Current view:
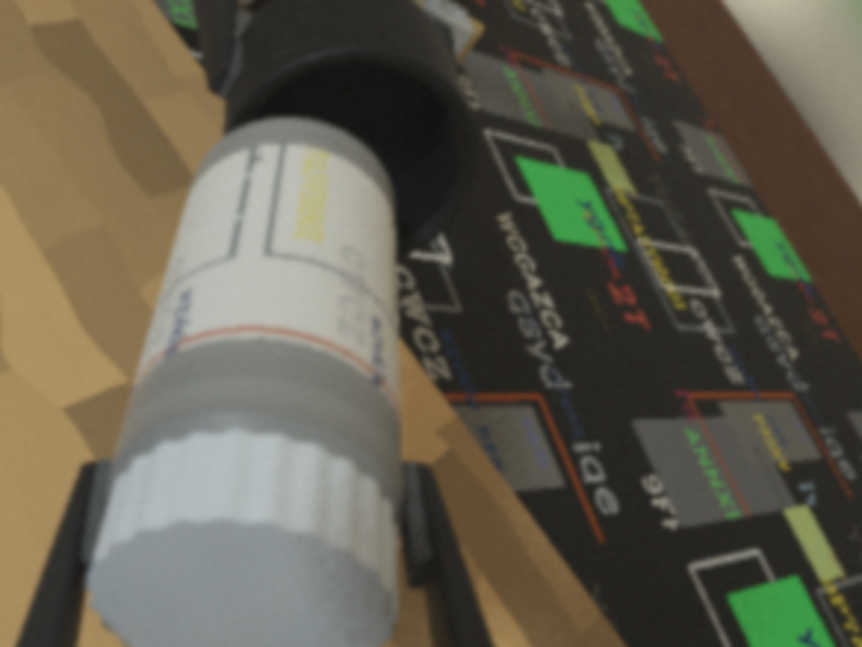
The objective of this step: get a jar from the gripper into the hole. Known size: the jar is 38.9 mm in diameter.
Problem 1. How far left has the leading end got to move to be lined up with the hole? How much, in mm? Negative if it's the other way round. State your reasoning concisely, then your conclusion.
Leading end at (292, 202), hole at (350, 170)
Gap along the axis ≈ 12.4 mm
Pushed straight in, it lands at (290, 168)
Its miss has a component of 59.5 px left
Scale that way ≈ 4.93 px/mm
Offset = 59.5 / 4.93 = 12.1 mm
=> -12.1
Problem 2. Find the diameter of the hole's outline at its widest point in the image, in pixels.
223
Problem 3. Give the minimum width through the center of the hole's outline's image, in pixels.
190
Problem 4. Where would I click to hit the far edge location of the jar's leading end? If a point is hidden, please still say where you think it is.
(301, 273)
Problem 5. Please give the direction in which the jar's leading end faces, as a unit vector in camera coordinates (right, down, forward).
[0.08, -0.65, 0.76]
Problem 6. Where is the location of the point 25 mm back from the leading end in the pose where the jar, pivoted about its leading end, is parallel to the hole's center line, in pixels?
(296, 285)
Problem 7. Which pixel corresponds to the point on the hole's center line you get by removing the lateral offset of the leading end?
(355, 205)
